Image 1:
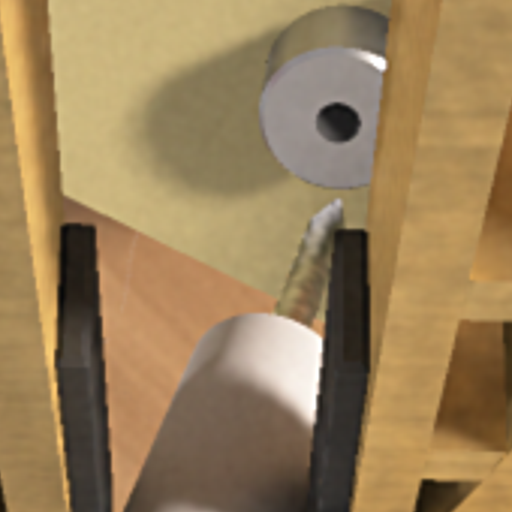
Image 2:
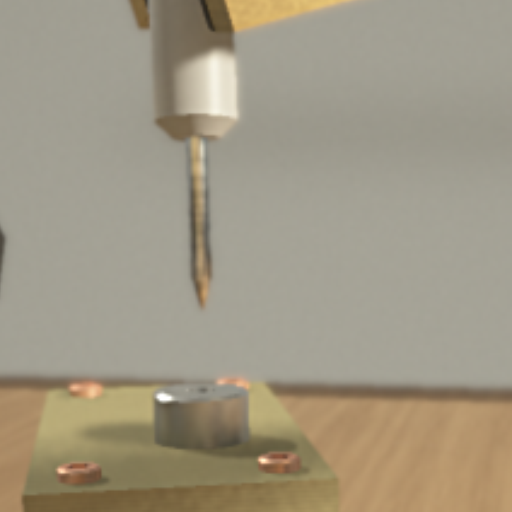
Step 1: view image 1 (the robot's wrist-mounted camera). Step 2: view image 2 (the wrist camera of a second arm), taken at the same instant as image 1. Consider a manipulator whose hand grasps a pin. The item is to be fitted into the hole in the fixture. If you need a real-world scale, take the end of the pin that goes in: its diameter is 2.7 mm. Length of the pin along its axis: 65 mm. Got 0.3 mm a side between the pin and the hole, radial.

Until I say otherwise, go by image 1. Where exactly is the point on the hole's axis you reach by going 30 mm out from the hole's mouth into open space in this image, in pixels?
(299, 386)
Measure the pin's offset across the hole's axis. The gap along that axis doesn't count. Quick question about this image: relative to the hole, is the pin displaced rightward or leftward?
It's displaced rightward.
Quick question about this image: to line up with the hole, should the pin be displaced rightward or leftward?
It should be displaced leftward.
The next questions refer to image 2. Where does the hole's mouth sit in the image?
(200, 389)
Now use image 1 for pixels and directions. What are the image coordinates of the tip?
(338, 200)
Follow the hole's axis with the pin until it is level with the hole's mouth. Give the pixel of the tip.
(349, 123)
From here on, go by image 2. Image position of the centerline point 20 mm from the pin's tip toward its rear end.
(196, 139)
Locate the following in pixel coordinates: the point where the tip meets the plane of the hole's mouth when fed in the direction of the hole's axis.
(204, 390)
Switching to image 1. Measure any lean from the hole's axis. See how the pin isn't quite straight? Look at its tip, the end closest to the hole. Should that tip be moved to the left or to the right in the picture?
Left
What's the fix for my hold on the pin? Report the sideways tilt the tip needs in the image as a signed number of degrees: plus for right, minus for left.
-7°
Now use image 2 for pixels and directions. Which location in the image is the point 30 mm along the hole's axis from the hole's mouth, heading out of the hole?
(194, 134)
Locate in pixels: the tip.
(202, 310)
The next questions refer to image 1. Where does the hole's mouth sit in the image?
(338, 123)
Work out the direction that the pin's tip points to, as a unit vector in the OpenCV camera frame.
[0.23, -0.67, 0.71]
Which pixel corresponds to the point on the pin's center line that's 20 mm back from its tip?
(274, 363)
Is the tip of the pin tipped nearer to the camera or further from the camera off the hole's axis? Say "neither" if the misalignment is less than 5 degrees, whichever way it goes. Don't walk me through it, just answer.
neither
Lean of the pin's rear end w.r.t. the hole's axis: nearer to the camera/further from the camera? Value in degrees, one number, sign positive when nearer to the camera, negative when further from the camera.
3
